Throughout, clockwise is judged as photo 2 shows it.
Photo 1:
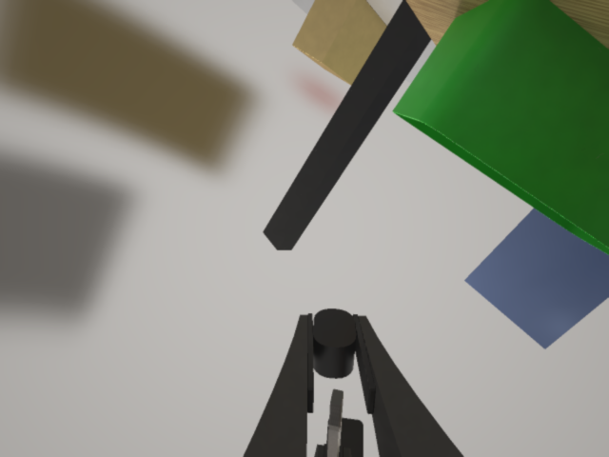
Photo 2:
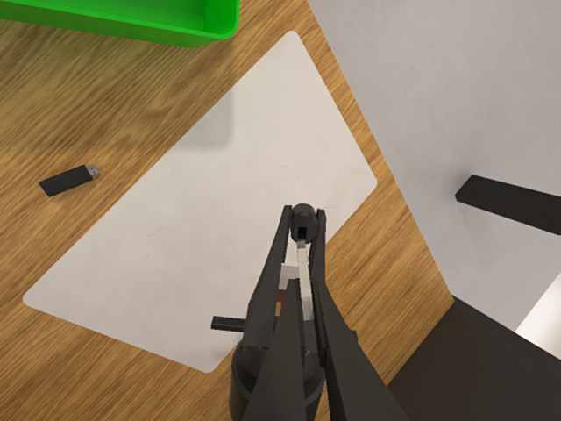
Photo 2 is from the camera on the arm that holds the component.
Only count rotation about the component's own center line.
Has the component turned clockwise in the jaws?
No
